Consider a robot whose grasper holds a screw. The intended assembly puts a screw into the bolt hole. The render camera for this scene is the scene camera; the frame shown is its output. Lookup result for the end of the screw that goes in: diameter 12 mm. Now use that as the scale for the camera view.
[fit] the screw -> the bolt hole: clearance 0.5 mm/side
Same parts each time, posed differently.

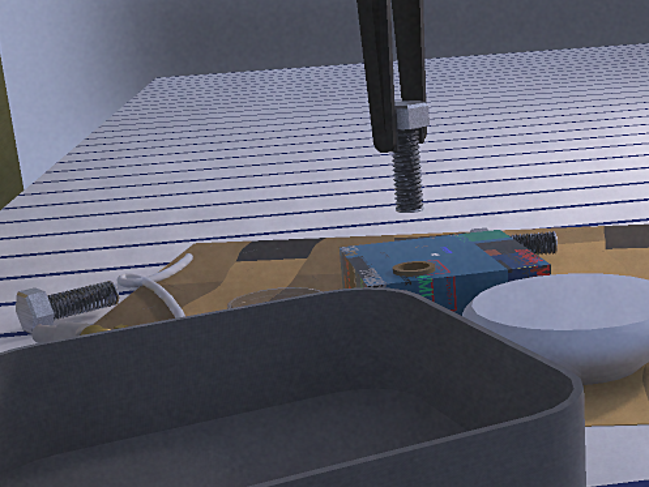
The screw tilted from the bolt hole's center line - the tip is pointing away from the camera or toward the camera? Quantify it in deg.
0°
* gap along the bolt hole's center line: 23.5 mm

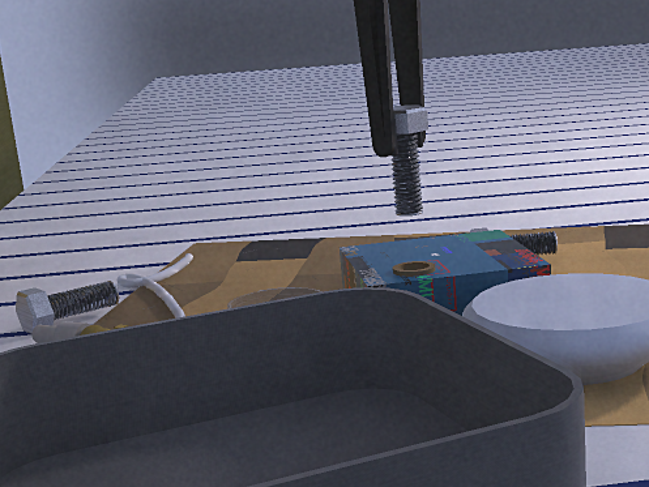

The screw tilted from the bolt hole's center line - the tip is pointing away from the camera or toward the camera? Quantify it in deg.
0°
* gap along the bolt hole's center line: 21.2 mm

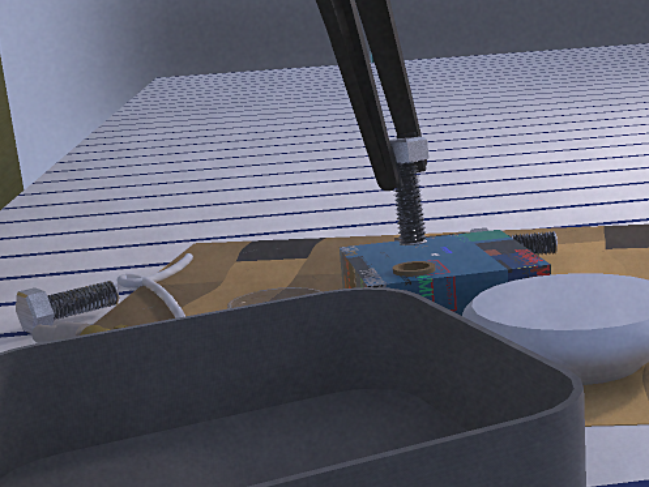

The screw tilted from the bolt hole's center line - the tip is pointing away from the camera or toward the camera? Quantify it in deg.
toward, 6°
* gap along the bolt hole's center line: 8.7 mm

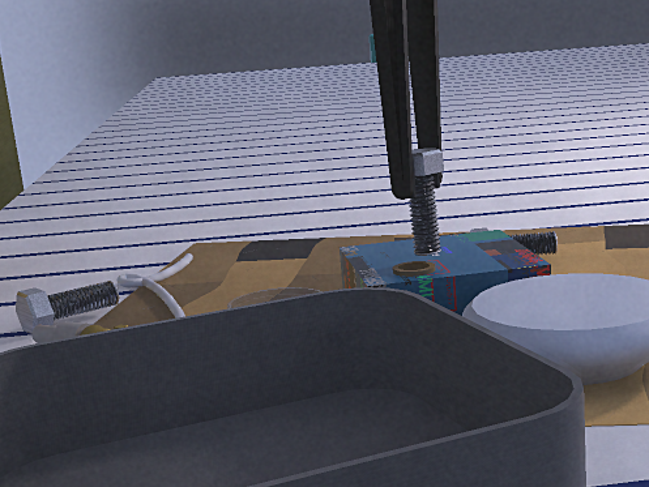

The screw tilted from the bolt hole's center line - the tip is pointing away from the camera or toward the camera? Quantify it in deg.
toward, 3°
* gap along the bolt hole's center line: 2.5 mm

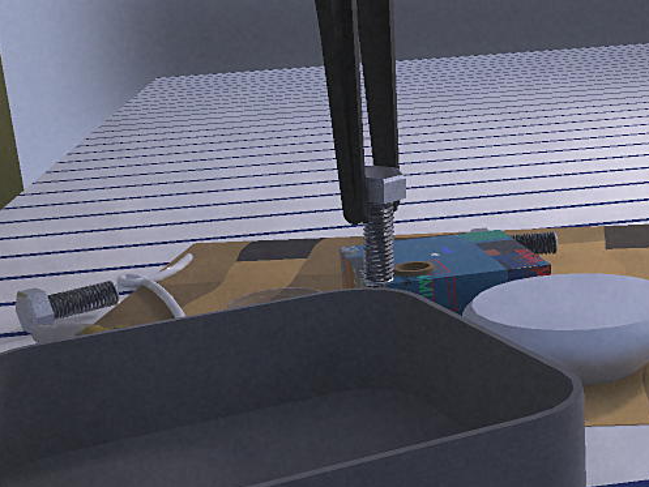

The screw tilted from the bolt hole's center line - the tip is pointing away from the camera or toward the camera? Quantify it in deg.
away, 7°
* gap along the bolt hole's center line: 2.5 mm

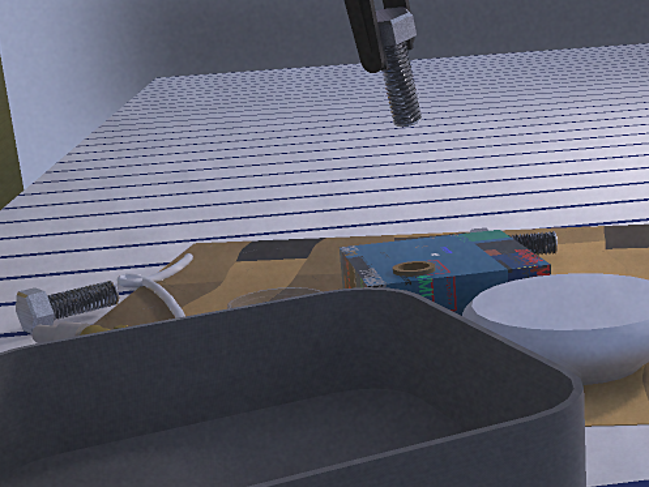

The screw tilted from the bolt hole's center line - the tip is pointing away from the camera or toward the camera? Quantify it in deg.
away, 13°
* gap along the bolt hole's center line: 59.3 mm

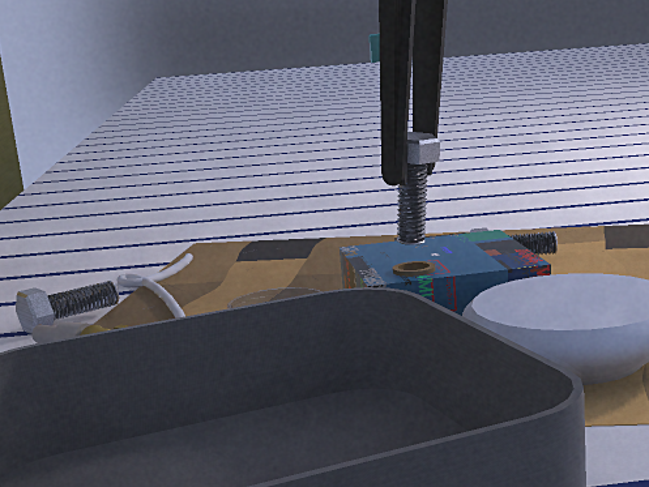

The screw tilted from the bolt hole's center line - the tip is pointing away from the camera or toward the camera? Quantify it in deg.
away, 3°
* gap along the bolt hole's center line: 11.5 mm

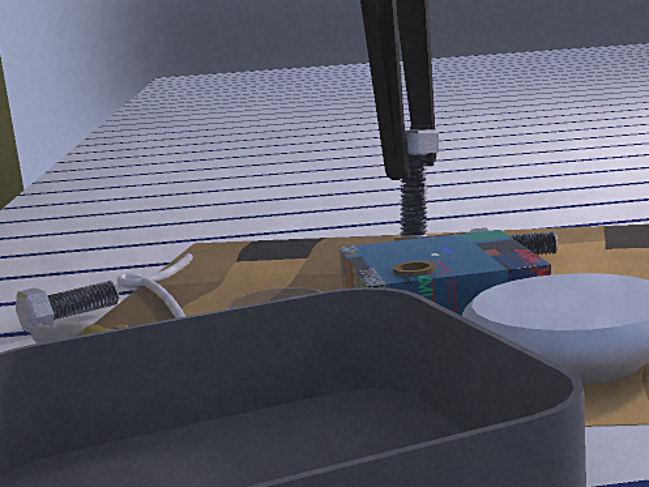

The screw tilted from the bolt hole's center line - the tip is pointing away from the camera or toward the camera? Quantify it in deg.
toward, 7°
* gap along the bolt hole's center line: 12.3 mm
